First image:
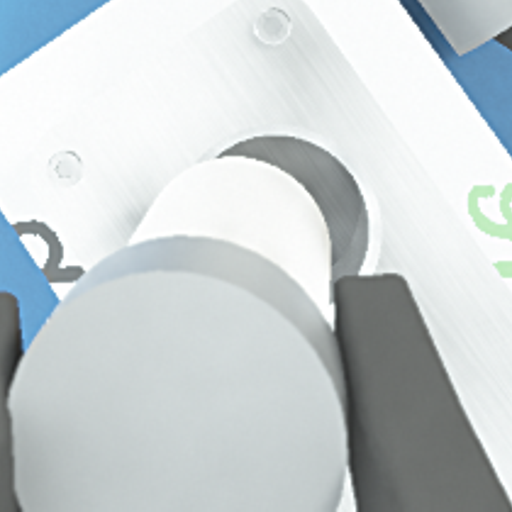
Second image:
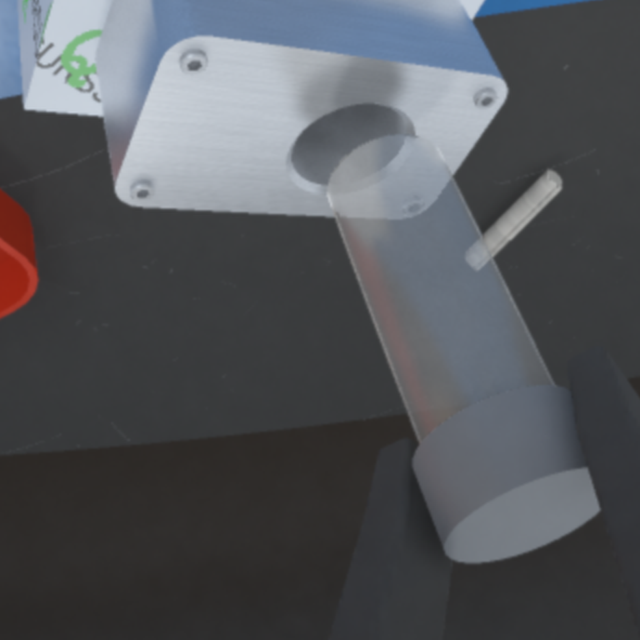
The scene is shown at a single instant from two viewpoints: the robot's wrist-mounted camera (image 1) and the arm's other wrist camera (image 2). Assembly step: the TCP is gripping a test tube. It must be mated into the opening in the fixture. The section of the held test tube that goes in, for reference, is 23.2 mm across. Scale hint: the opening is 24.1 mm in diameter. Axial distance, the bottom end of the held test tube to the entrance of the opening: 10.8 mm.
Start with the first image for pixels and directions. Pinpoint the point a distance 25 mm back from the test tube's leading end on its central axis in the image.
(220, 298)
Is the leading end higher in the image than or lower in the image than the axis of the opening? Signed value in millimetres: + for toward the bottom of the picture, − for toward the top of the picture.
1
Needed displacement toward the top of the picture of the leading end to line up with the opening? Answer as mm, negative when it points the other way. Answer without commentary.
1
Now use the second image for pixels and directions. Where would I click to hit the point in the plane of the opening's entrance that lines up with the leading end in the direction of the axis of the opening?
(368, 135)
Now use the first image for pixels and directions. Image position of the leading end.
(236, 249)
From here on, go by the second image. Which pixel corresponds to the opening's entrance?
(351, 151)
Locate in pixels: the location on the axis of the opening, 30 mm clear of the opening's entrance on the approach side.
(398, 272)
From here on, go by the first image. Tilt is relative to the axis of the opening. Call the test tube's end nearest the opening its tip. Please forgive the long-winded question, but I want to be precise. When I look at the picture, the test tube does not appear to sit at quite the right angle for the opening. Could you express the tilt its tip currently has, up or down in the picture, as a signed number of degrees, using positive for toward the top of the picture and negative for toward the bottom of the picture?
+5°
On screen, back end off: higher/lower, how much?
Lower, 5°
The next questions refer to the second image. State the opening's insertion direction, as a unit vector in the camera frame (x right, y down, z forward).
[-0.33, -0.74, 0.59]
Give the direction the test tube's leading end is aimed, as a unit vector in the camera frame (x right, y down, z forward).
[-0.32, -0.67, 0.67]
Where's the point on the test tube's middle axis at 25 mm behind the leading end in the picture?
(427, 275)
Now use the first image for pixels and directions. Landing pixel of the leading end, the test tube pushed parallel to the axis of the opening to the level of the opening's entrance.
(239, 238)
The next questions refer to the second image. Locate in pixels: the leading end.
(384, 176)
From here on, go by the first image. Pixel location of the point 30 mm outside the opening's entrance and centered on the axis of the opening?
(275, 258)
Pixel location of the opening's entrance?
(276, 228)
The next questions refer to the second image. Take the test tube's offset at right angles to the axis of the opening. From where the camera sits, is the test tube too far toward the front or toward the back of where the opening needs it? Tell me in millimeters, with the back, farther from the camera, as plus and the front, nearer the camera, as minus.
-3 mm
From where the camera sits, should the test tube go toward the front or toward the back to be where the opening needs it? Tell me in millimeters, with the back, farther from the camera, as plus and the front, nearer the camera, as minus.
+3 mm
